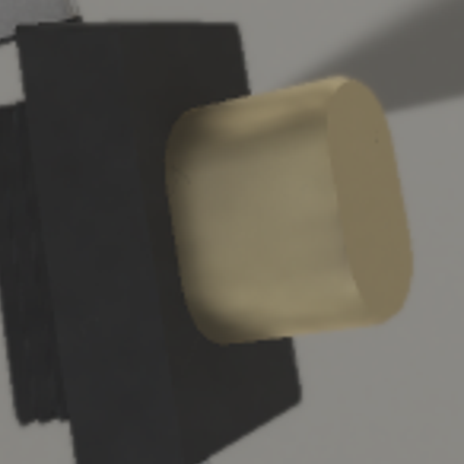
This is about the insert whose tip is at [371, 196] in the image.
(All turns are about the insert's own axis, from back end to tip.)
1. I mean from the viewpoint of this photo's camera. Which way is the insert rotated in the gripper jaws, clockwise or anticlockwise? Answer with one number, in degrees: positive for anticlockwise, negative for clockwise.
-10.2
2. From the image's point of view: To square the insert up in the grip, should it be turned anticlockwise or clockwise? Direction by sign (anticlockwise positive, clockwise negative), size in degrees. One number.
+10.2
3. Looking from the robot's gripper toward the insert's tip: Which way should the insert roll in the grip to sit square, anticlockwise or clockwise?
clockwise
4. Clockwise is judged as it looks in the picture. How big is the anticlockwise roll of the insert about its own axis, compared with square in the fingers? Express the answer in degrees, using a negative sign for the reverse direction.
-10.2
